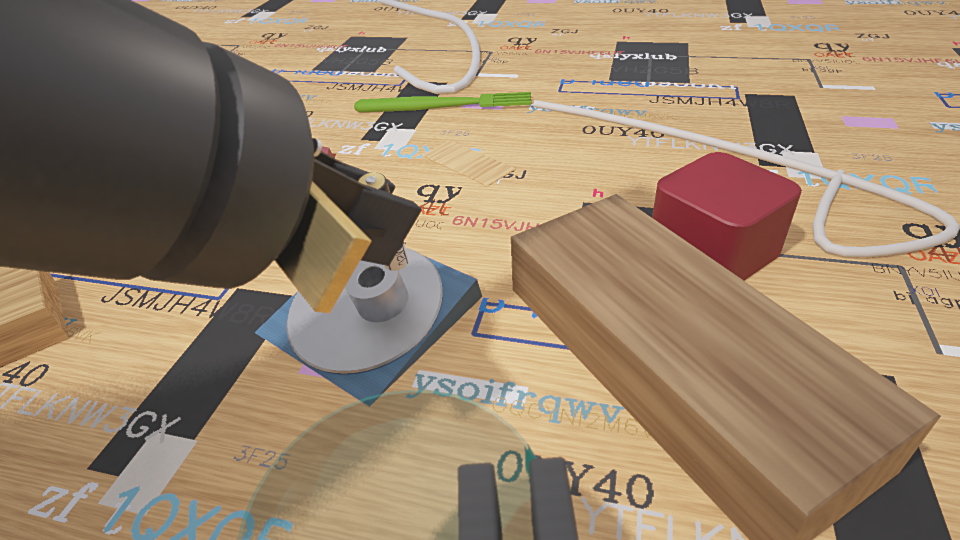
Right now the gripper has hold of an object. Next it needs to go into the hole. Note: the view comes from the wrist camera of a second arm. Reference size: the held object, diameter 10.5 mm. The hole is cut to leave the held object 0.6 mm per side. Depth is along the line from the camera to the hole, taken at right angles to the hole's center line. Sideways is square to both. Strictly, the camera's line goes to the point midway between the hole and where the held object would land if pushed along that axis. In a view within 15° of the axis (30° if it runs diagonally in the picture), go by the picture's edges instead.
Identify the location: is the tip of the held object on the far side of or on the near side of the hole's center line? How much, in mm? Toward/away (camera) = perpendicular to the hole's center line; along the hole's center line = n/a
9.1 mm to the near side
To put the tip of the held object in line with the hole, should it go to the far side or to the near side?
far side
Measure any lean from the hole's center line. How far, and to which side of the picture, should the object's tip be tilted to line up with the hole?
3° to the right
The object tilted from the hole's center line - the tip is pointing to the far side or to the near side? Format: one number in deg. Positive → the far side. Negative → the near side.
5
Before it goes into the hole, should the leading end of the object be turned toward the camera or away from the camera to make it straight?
toward
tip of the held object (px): [396, 261]
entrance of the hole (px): [371, 276]
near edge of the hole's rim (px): [374, 285]
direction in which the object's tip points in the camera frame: [0.09, 0.62, 0.78]
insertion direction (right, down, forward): [0.17, 0.65, 0.74]
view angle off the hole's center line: 45 degrees
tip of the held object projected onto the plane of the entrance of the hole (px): [403, 278]
